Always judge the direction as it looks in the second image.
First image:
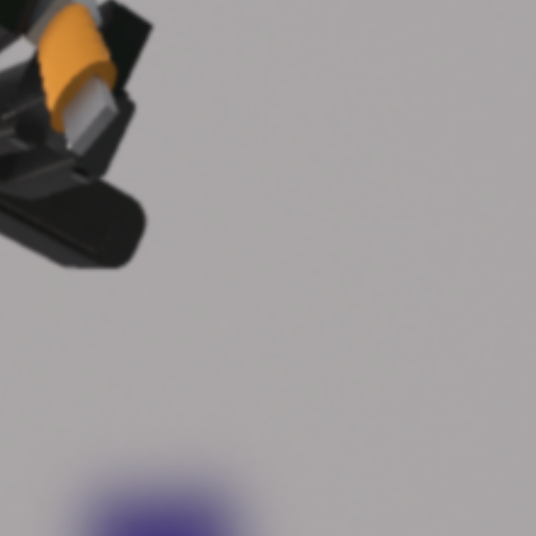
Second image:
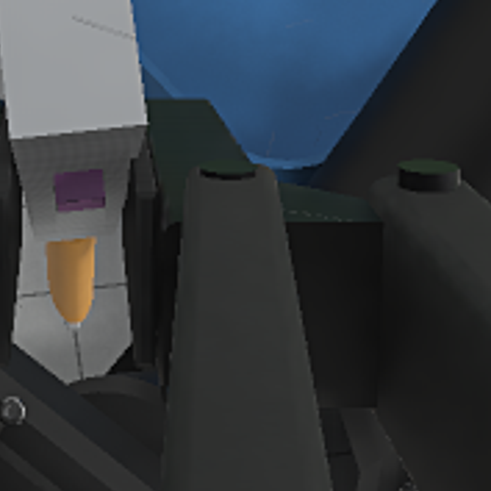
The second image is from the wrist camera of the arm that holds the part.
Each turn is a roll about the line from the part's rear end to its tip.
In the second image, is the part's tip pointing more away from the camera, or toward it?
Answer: Away
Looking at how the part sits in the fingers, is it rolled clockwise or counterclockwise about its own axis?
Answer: Counterclockwise
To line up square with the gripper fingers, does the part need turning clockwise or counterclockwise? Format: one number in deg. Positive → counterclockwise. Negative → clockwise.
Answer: -7
